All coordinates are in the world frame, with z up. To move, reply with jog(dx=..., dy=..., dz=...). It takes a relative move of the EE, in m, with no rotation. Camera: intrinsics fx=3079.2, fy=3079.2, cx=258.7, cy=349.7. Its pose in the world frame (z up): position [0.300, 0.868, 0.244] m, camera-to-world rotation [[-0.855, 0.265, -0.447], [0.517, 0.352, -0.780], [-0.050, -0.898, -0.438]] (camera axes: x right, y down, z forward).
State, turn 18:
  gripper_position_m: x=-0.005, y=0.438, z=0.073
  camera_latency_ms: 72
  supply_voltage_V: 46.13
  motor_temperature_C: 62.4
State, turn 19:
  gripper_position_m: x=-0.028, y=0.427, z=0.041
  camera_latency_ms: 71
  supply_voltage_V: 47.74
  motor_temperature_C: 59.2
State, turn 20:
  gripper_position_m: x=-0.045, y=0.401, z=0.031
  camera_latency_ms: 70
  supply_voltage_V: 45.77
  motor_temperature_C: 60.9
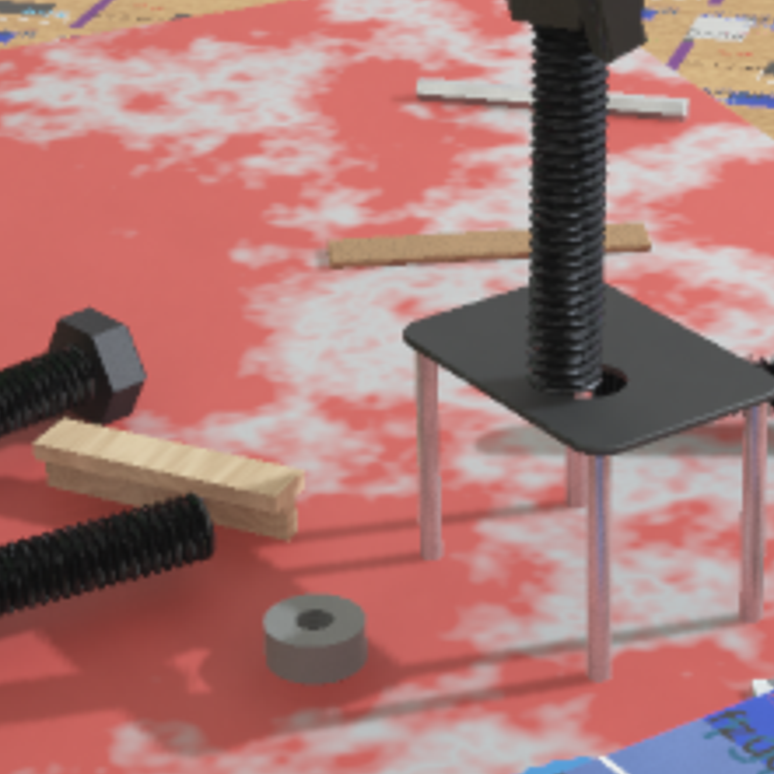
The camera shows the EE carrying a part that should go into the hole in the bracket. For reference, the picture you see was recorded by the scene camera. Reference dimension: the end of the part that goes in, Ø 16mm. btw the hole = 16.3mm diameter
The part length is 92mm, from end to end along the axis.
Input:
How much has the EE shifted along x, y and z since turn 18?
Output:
x=-0.040, y=-0.037, z=-0.042

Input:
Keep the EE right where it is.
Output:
jog(dx=0.000, dy=0.000, dz=0.000)
